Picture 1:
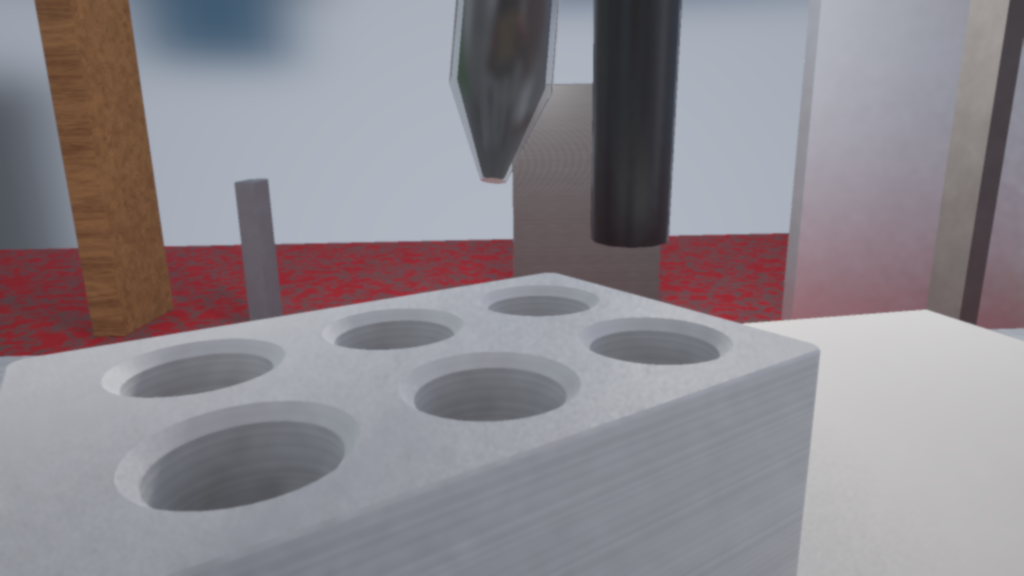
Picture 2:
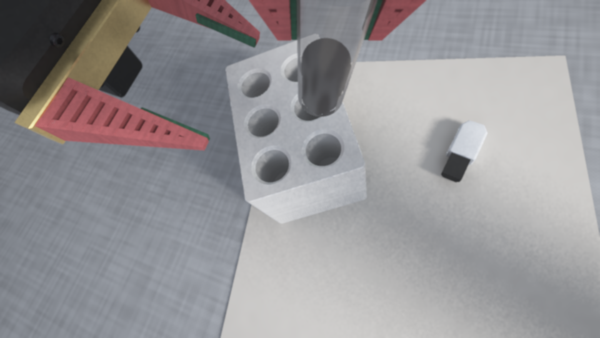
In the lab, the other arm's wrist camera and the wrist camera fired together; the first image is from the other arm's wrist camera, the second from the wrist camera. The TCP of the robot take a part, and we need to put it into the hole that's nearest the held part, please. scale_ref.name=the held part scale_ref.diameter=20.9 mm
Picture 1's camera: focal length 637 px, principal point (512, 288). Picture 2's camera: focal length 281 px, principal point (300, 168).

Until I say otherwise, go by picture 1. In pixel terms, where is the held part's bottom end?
(493, 180)
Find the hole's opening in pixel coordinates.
(538, 299)
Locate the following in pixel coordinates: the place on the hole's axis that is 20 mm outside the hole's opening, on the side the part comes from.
(538, 204)
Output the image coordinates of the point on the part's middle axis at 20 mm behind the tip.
(501, 82)
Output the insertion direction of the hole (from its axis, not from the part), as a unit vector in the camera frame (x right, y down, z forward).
[0.01, 0.97, 0.24]
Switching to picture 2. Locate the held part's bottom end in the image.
(318, 111)
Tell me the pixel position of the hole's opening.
(322, 148)
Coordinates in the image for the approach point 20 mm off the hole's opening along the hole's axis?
(316, 131)
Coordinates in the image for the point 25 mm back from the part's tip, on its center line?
(321, 88)
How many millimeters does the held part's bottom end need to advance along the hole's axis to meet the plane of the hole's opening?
25 mm
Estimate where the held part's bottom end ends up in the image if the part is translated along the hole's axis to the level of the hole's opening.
(325, 134)
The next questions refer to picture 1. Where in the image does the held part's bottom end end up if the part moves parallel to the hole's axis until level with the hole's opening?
(495, 301)
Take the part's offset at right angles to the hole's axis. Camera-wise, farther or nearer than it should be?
Nearer
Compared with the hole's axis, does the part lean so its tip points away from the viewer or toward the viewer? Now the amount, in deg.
16 deg toward
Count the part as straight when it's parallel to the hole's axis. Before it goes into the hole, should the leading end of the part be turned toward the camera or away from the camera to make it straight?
away
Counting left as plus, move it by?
-9 mm
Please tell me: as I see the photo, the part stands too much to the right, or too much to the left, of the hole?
Too much to the left
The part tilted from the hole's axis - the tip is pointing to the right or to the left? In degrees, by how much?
5 deg left
